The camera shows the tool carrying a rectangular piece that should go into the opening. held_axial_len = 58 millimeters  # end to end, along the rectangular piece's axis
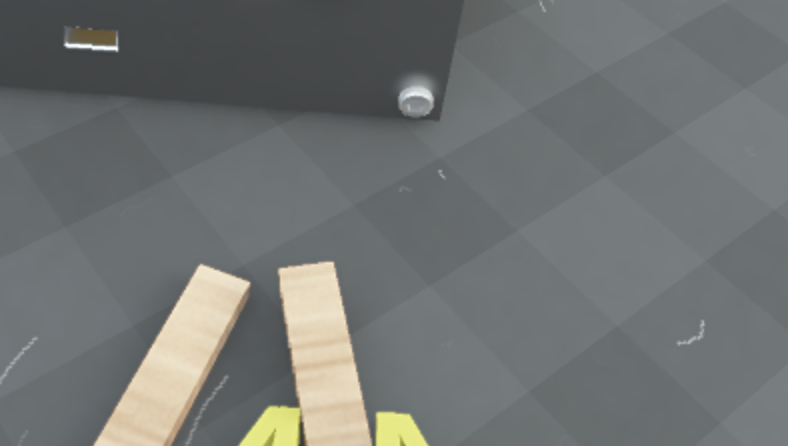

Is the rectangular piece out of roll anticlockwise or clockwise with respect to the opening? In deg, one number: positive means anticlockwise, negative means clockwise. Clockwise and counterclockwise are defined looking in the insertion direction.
3

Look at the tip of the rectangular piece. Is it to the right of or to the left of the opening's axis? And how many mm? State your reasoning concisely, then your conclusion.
Tip at (305, 272), opening at (90, 38)
Gap along the axis ≈ 42.1 mm
Pushed straight in, it lands at (317, 94)
Its miss has a component of 233.8 px to the right
Scale that way ≈ 5.25 px/mm
Offset = 233.8 / 5.25 = 44.5 mm
Final answer: Right, 44.5 mm

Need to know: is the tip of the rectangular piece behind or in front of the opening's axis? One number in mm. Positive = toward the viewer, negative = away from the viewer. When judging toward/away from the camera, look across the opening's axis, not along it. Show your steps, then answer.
Tip at (305, 272), opening at (90, 38)
Gap along the axis ≈ 42.1 mm
Pushed straight in, it lands at (317, 94)
Its miss has a component of 13.8 px away from the viewer
Scale that way ≈ 3.81 px/mm
Offset = 13.8 / 3.81 = 3.6 mm
Final answer: -3.6

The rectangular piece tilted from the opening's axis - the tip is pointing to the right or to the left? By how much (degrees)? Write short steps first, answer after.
Tip at (305, 272)
20 mm back along its center line: (326, 381)
If it were straight, that would be at (298, 382)
The difference has a component of 27.3 px to the right
At about 6.59 px/mm, that's 27.3 / 6.59 = 4.1 mm
Its rear end leans asin(4.1 / 20) = 12° that way, so its tip points to the left
Final answer: Left, 12 degrees

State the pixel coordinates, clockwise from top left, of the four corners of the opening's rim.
(64, 27), (114, 32), (116, 48), (66, 44)

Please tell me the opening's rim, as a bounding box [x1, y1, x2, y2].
[64, 27, 116, 48]

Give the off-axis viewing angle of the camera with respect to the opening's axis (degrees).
43 degrees

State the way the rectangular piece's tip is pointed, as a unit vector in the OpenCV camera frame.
[-0.18, -0.65, 0.74]

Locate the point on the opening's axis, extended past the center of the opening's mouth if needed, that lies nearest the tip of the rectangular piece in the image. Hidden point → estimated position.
(33, 213)
